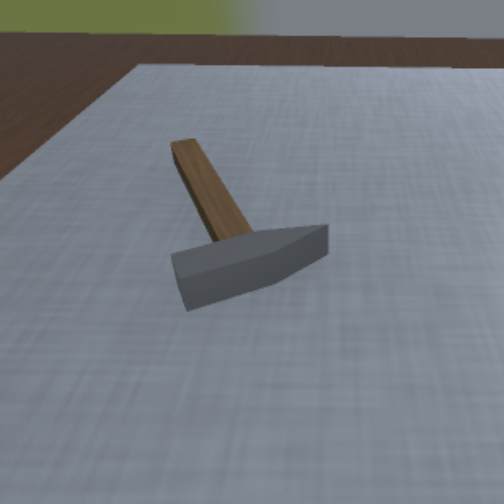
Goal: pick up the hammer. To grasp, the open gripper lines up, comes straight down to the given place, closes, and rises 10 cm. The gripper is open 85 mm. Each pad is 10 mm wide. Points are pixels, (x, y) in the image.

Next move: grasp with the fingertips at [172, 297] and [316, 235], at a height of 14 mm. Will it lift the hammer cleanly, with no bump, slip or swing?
No.
